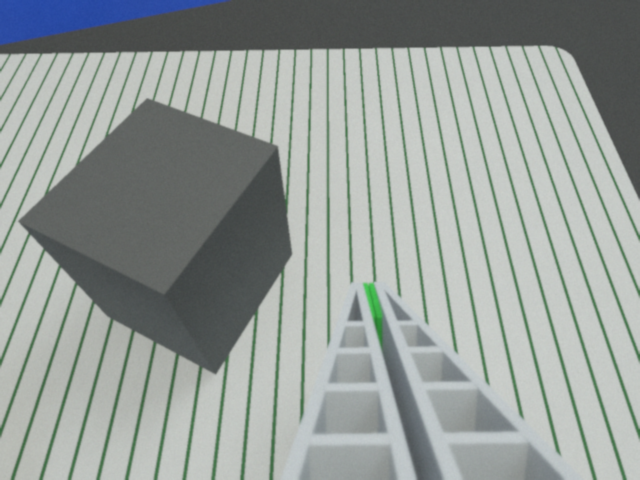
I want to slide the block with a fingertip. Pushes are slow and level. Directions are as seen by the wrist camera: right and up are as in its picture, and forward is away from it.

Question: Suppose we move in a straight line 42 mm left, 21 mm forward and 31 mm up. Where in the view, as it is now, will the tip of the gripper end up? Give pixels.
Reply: [217, 196]

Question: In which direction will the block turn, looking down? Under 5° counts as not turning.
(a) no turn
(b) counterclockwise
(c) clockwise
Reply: b

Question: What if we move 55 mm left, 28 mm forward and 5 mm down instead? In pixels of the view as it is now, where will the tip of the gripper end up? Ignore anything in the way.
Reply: [181, 311]
